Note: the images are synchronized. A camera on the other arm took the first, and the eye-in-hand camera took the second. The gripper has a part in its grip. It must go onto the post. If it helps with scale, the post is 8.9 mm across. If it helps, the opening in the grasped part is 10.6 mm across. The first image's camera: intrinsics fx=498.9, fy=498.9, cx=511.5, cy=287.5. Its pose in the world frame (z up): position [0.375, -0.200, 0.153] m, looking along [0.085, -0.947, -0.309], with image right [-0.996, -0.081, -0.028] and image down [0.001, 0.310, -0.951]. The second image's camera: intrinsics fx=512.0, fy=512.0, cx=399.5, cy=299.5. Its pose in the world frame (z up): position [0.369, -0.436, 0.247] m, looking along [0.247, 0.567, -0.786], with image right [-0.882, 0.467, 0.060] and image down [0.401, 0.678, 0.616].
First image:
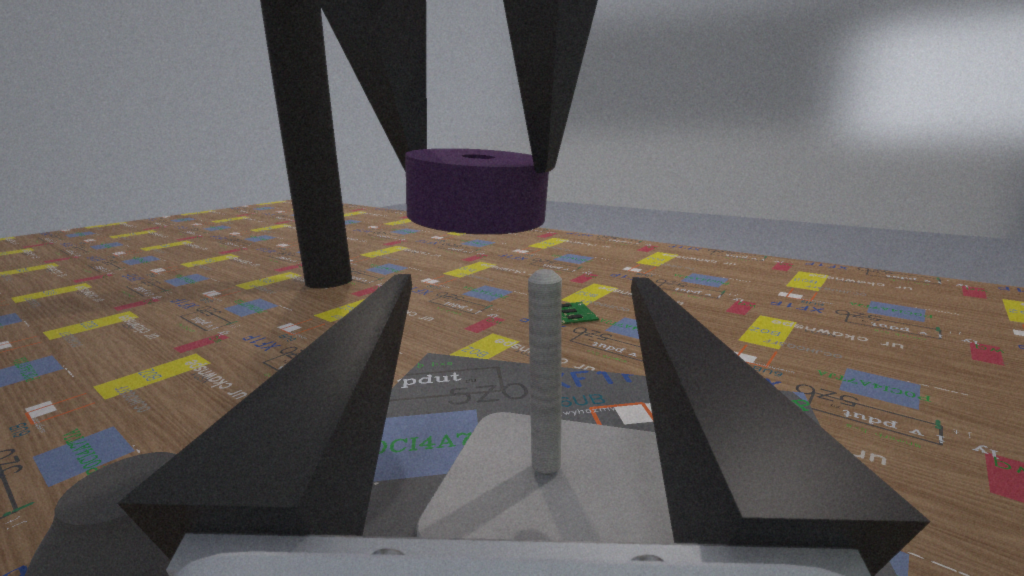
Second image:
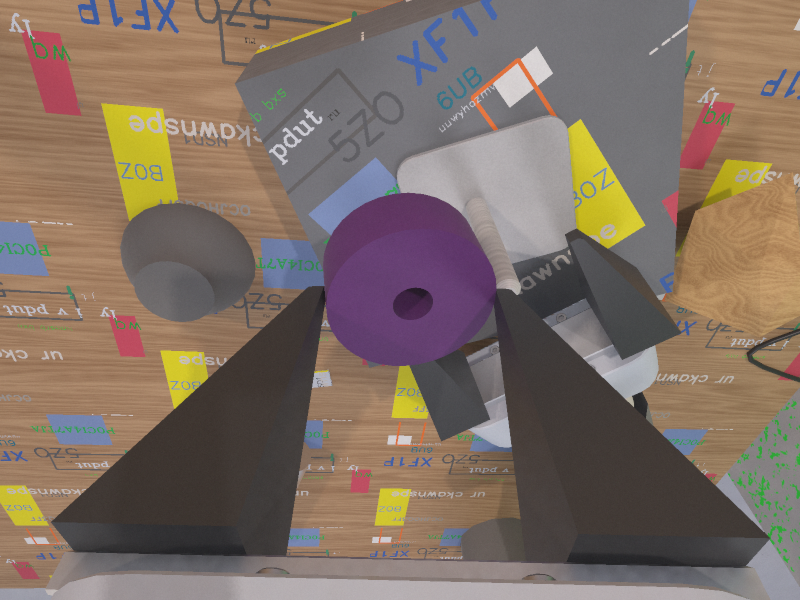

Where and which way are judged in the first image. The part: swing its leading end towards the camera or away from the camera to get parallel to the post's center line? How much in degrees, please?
3.2° towards

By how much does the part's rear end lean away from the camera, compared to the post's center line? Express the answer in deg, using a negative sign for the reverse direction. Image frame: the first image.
-3.2

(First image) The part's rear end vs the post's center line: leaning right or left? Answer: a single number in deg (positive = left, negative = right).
-4.8

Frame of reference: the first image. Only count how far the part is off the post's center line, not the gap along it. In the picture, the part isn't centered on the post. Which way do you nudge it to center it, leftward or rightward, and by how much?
Rightward, 19 mm

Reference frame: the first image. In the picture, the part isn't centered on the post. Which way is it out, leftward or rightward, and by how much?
Leftward, 19 mm

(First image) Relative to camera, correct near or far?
Near
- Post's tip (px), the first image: (544, 271)
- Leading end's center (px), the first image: (476, 216)
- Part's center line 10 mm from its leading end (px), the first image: (477, 185)
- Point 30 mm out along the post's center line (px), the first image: (543, 152)
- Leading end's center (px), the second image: (401, 263)
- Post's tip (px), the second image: (508, 293)
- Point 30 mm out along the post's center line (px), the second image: (533, 358)
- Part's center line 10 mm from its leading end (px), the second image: (407, 283)
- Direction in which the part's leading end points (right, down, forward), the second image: [-0.16, -0.61, 0.78]
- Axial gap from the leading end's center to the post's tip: 9 mm
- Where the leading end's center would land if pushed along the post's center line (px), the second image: (399, 246)
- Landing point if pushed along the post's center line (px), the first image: (477, 243)

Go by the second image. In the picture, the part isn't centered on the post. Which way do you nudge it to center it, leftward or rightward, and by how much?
Rightward, 29 mm
